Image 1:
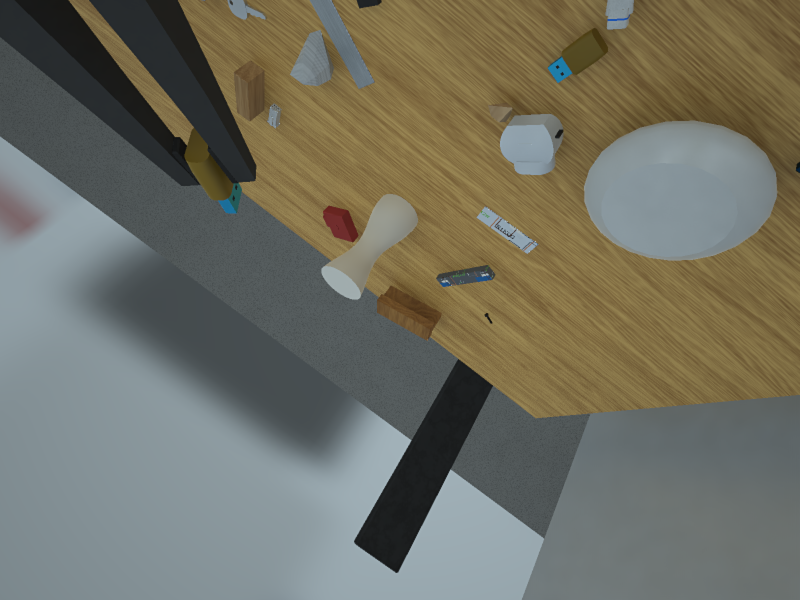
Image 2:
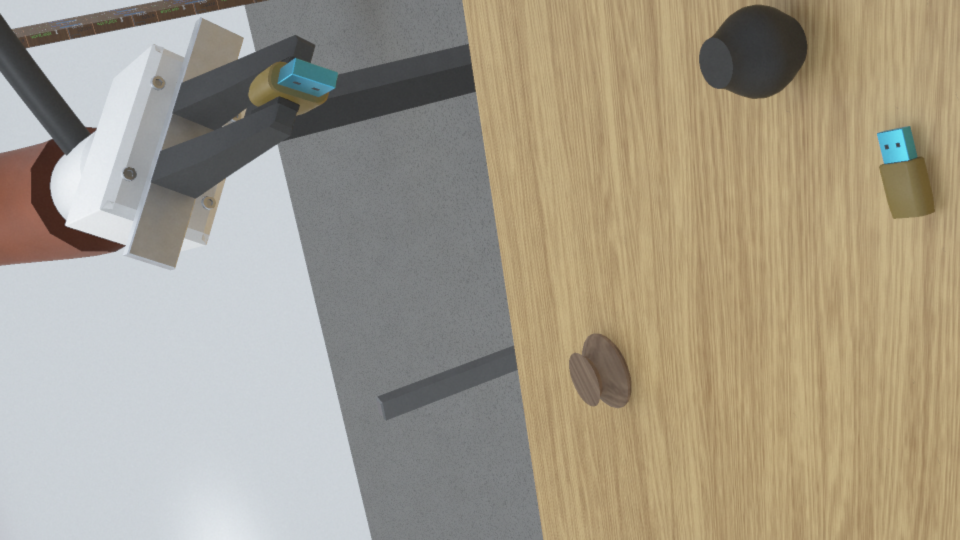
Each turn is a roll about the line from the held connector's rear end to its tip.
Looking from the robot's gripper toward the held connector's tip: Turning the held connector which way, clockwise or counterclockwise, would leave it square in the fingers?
counterclockwise
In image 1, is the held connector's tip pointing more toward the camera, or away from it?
away
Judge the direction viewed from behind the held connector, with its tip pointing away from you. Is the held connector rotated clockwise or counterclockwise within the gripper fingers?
clockwise
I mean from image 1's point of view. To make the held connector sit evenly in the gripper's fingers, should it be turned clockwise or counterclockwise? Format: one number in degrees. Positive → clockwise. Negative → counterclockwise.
-5
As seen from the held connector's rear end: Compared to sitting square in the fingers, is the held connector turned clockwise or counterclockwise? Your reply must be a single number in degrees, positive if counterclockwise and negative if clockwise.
-5
